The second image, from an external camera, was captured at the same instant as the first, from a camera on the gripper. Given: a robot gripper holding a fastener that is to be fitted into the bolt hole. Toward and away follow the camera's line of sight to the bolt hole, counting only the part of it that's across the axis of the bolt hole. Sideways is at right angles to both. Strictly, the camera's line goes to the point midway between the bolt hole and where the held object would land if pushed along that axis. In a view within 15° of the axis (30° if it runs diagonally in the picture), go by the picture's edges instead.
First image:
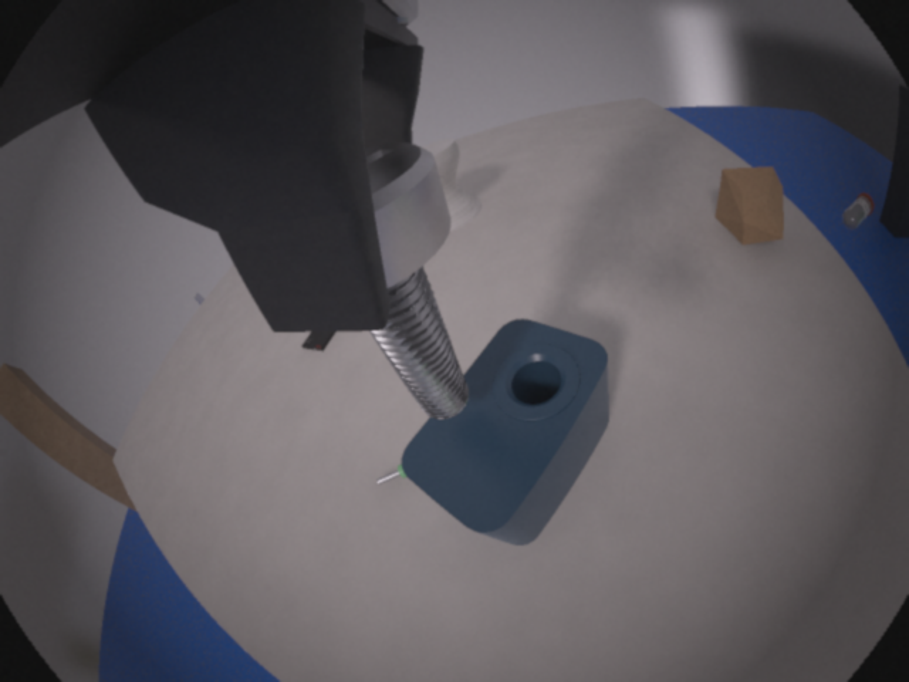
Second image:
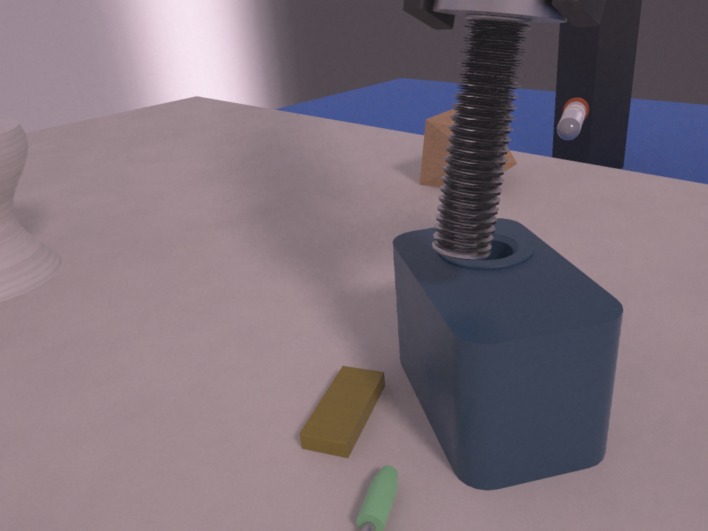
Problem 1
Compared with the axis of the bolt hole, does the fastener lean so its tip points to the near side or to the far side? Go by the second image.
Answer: near side
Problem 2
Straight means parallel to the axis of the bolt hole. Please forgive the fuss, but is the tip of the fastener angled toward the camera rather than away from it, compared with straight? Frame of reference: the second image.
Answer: Yes
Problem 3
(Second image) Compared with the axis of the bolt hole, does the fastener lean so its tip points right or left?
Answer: left
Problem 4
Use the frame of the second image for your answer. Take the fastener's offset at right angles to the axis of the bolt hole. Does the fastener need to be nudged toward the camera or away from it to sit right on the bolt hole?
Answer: Away from it
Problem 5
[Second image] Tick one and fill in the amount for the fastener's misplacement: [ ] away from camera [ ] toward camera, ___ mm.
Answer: Toward camera, 33.4 mm
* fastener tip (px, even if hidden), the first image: (444, 397)
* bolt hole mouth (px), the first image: (535, 379)
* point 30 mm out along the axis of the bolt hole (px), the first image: (516, 331)
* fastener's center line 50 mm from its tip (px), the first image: (398, 307)
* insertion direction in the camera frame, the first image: [0.39, 0.62, 0.68]
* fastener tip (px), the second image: (460, 250)
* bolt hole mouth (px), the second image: (485, 245)
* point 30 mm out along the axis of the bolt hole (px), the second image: (485, 170)
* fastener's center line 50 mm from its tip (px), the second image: (485, 94)
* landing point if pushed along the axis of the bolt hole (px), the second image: (461, 287)
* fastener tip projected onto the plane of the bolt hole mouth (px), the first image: (458, 413)
